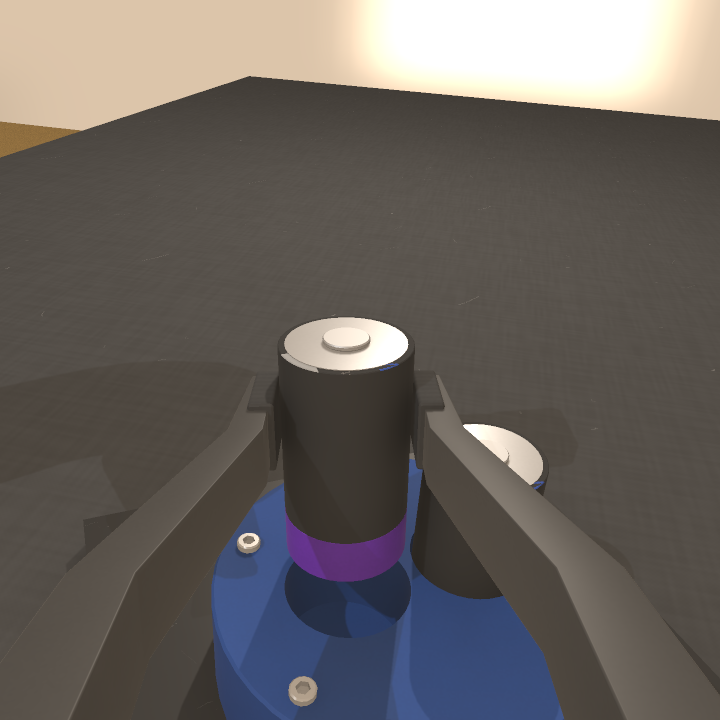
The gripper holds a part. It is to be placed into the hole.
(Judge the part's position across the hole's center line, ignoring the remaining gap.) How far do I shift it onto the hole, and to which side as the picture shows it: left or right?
1.5 mm to the right

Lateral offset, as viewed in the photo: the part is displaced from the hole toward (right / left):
Left

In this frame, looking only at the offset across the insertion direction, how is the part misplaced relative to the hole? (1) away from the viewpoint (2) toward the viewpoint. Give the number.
1

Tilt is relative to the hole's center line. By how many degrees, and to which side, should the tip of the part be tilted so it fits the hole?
3° to the left

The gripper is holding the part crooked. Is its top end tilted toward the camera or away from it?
away

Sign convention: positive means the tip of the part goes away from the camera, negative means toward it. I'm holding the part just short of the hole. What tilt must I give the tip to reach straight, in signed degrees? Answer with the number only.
2

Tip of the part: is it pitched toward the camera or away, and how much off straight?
Toward, 2°
